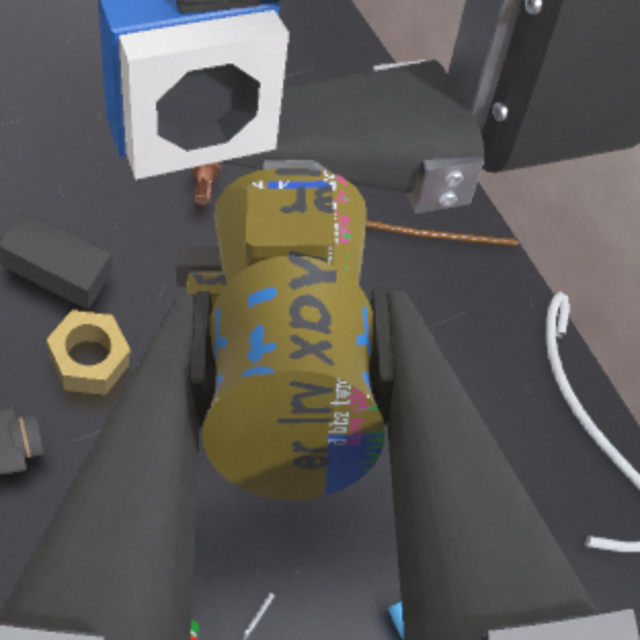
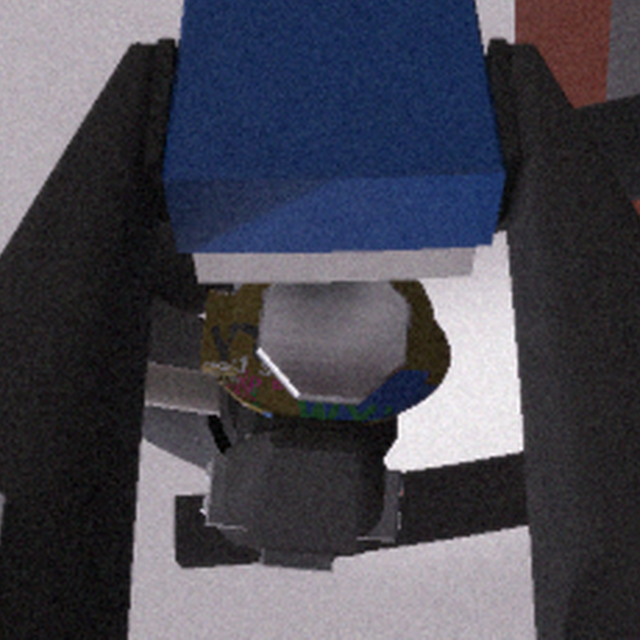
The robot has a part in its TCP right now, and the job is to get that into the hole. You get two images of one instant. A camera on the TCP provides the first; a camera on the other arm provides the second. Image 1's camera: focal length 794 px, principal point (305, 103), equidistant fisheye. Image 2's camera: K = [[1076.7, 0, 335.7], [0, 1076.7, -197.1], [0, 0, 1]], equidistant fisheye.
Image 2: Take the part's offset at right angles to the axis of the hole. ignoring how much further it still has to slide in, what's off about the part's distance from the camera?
it's too close
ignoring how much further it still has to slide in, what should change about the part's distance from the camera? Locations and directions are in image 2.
make it farther
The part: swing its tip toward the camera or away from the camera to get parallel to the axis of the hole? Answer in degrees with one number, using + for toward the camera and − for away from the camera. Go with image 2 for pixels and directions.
-22
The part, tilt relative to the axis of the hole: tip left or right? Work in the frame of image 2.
Right
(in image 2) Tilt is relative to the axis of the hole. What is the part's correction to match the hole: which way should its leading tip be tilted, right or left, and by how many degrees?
Left, 3 degrees
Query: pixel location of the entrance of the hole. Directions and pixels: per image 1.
(208, 108)
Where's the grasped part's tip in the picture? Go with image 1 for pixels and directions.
(290, 201)
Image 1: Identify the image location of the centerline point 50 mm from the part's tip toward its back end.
(293, 436)
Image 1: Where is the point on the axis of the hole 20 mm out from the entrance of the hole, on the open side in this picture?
(239, 174)
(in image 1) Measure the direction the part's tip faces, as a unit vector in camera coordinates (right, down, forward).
[-0.02, -0.63, 0.77]
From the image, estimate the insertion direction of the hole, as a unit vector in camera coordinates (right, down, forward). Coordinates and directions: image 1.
[-0.39, -0.64, 0.67]
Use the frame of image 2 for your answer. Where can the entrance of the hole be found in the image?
(332, 176)
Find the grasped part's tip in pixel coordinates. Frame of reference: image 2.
(334, 327)
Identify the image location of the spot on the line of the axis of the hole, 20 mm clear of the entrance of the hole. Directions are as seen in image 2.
(332, 256)
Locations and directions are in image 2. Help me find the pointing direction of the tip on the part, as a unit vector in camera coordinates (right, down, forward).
[0.04, -0.58, -0.81]
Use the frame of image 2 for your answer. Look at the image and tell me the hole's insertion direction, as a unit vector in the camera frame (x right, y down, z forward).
[0.00, -0.84, -0.54]
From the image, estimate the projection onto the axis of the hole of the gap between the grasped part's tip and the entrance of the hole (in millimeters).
30 mm
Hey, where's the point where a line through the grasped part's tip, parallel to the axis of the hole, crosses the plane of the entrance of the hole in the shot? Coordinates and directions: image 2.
(334, 217)
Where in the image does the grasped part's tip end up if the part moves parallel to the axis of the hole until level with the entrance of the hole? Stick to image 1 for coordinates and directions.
(239, 103)
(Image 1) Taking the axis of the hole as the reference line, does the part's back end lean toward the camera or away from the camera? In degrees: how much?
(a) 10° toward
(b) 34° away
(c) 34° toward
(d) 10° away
a
